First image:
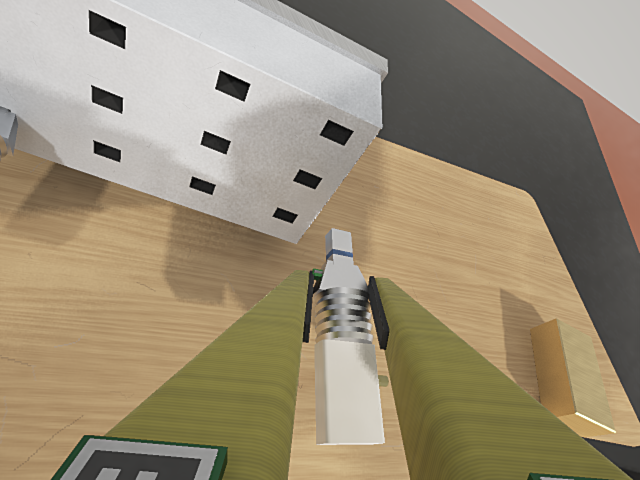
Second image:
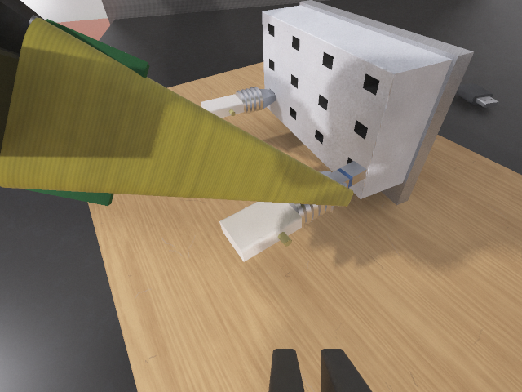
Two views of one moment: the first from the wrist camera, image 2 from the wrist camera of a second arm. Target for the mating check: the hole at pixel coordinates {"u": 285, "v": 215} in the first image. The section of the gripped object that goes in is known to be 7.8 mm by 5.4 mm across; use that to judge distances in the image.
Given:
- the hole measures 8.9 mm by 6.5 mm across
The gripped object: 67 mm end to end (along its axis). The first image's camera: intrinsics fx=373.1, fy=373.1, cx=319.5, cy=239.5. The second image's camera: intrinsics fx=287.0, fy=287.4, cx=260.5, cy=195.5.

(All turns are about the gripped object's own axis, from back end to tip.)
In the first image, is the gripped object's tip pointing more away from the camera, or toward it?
away
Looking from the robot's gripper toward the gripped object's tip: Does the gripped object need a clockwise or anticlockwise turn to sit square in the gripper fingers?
anticlockwise
